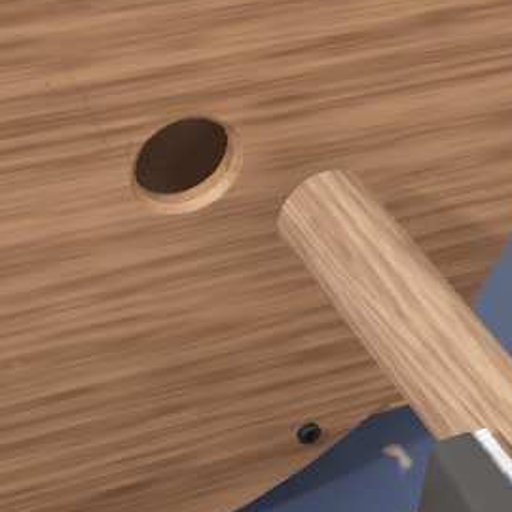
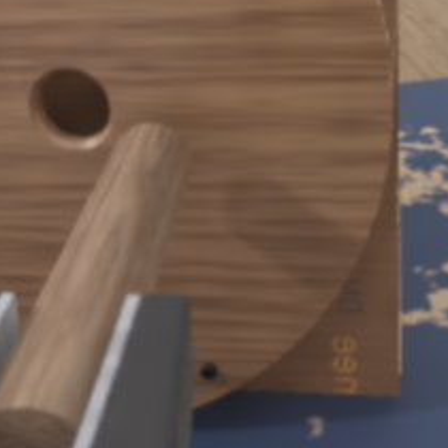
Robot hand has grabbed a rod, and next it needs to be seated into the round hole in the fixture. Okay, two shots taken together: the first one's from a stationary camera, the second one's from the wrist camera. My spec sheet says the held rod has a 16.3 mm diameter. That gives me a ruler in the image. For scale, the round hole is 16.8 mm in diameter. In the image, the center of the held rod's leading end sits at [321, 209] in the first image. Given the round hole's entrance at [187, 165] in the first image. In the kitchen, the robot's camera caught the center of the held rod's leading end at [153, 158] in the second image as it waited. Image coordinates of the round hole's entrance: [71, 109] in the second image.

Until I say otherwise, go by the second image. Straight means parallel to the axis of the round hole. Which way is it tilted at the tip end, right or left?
left
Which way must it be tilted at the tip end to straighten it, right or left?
right
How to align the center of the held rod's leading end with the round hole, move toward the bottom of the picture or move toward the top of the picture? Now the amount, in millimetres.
6.6 mm up
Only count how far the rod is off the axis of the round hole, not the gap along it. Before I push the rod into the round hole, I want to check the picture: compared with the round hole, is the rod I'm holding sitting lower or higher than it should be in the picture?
lower
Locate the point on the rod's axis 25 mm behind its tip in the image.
[128, 219]
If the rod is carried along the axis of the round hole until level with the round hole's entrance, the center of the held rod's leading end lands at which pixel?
[164, 141]
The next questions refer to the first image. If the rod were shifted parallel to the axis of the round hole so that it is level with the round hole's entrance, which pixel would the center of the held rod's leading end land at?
[301, 178]
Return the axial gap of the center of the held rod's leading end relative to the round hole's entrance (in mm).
9.0
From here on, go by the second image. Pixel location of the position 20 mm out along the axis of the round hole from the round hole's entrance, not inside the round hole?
[34, 146]
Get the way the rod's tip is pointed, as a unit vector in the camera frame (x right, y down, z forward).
[0.02, -0.38, 0.92]
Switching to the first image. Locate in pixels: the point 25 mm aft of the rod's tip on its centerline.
[397, 302]
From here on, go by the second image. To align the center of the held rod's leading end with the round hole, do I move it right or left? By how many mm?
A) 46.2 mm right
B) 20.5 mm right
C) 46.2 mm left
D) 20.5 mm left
D
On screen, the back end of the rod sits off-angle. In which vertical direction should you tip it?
Up
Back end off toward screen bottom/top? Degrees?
Toward screen bottom, 2°
